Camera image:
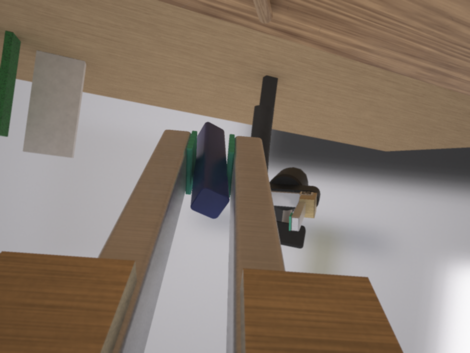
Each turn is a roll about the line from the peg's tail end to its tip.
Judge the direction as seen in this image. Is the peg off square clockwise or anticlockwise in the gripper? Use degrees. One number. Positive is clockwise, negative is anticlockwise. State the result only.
+26
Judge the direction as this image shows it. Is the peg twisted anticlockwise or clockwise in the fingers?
Clockwise
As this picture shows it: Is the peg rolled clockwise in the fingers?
Yes
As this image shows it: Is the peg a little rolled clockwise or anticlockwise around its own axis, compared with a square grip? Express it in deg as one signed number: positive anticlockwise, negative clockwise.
-26
